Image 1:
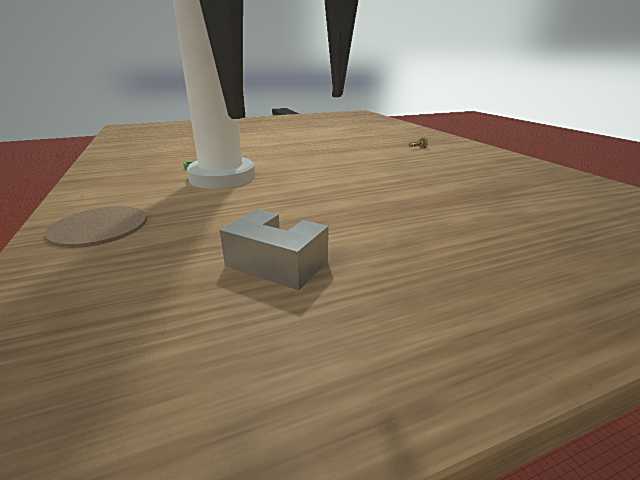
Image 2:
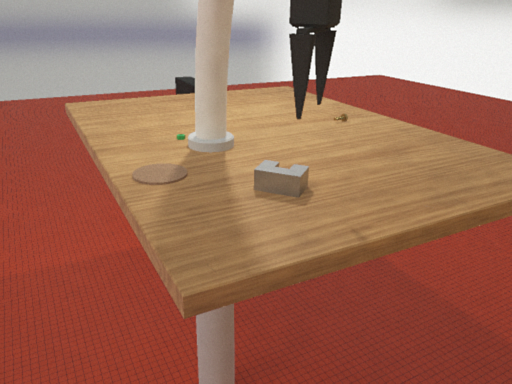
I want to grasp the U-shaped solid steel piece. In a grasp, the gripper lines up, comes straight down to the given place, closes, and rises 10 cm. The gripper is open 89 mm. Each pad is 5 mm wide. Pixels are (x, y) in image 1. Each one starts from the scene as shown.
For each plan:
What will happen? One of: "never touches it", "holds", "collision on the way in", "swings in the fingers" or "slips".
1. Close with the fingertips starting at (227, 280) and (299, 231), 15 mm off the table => holds
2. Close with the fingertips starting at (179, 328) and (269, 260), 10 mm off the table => collision on the way in
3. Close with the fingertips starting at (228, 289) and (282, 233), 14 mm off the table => holds
